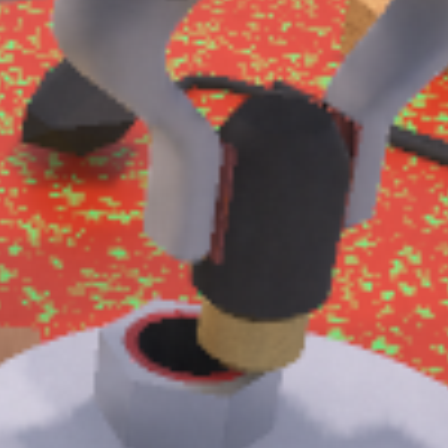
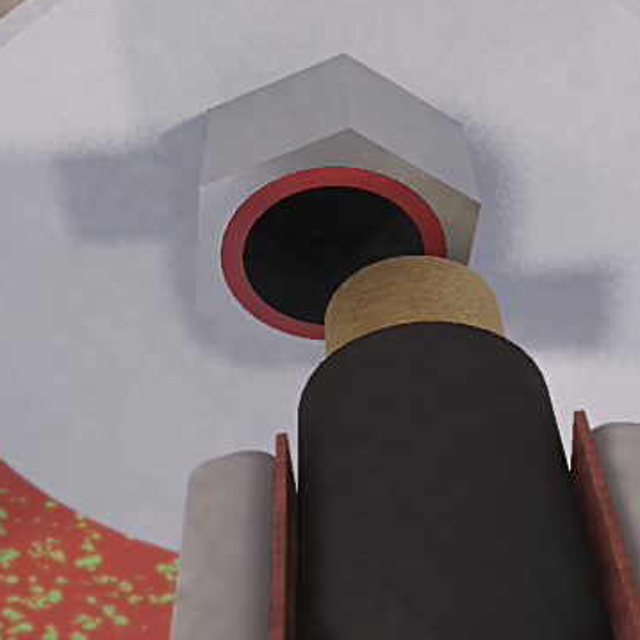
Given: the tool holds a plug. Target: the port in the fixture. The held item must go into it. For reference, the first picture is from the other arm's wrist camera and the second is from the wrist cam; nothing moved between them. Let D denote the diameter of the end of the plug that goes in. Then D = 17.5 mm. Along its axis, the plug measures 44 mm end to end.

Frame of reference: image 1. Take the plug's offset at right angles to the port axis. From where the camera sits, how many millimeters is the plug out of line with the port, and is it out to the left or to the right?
10 mm, to the right

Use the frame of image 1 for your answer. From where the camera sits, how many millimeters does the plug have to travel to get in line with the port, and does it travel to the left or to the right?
10 mm, to the left

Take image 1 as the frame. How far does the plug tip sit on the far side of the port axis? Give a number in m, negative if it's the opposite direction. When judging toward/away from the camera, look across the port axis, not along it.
-0.001

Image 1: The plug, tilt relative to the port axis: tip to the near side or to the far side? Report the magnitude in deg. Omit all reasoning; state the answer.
0.0°
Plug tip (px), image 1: [248, 353]
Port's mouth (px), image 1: [190, 345]
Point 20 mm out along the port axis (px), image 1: [204, 242]
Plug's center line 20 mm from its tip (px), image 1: [264, 249]
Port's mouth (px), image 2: [333, 258]
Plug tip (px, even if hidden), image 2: [409, 303]
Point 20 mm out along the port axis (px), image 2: [340, 419]
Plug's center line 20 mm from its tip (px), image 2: [430, 468]
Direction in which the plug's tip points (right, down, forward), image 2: [-0.02, -0.53, 0.85]
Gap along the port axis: 0.001 m
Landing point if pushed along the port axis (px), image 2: [409, 300]
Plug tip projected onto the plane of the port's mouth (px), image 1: [248, 356]

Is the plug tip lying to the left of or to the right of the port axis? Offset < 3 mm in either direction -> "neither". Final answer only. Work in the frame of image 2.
Right
